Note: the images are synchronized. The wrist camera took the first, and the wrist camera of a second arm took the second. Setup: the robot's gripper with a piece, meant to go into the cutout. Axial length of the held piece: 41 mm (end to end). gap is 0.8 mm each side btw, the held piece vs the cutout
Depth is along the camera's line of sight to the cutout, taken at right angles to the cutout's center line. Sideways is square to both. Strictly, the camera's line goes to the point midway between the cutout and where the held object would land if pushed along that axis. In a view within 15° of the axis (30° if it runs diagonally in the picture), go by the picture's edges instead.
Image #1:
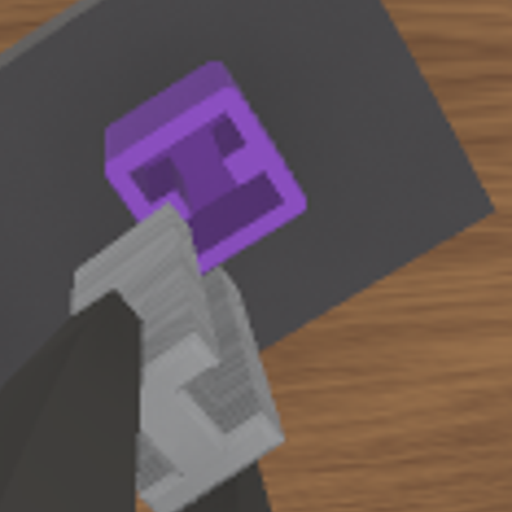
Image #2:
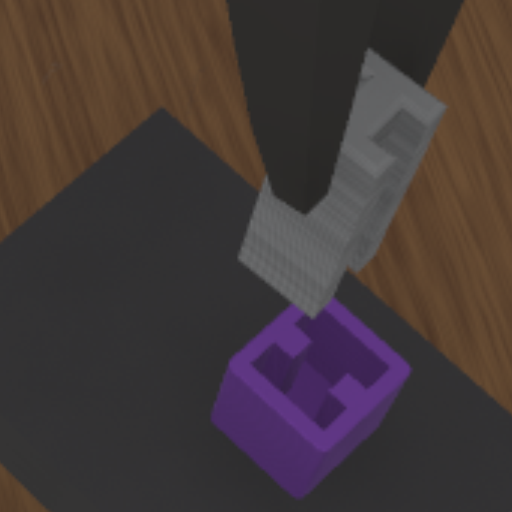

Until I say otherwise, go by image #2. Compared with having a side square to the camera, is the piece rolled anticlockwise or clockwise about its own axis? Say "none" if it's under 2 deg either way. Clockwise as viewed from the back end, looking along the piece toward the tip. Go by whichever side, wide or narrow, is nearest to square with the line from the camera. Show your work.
Across its tip, its midline runs from (272,234) to (337,286)
Square to the camera, that would run from (265,245) to (344,275)
So it's rolled about 20° clockwise
Answer: Clockwise
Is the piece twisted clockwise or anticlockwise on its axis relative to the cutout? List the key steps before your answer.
Across its tip, its midline runs from (272,234) to (337,286)
Matched to the cutout, that would run from (274,233) to (335,288)
So it's rolled about 4° anticlockwise
Answer: Anticlockwise
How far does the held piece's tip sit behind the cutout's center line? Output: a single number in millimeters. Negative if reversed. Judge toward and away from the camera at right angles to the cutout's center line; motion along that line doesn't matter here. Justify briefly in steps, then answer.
Image #2: tip at (304,260), cutout at (320,365)
Image #1: tip at (156,277), cutout at (207,187)
Let g be the gap along the axis, d the offset away from image #2's camera, and s the offset to the right in image #2
s ≈ -9.1 mm
In image #2 it looks 13.7 mm out along the axis: 0.48 g + 0.88 d + 0.03 s = 13.7
In image #1 it looks 9.3 mm out along the axis: 0.31 g - 0.74 d - 0.6 s = 9.3
Solving: g = 21.8 mm, d = 4.0 mm
Answer: 4.0
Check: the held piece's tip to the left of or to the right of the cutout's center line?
Left
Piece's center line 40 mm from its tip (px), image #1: (177,430)
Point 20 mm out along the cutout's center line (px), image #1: (220,233)
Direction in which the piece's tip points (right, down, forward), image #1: [-0.13, -0.49, 0.86]
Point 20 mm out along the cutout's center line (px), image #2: (347,308)
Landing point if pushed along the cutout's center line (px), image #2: (278,326)
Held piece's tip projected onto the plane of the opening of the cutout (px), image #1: (150,222)
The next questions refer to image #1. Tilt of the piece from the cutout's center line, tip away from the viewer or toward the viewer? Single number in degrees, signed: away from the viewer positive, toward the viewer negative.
0
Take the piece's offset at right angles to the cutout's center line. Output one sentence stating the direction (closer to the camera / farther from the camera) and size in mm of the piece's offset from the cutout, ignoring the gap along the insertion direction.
The piece is 3.5 mm farther from the camera.
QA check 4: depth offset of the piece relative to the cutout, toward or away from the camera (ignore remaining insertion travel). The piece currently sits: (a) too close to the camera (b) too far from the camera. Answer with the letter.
b
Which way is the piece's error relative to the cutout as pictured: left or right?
Left
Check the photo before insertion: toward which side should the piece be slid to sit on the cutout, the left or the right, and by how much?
The right, 9.2 mm
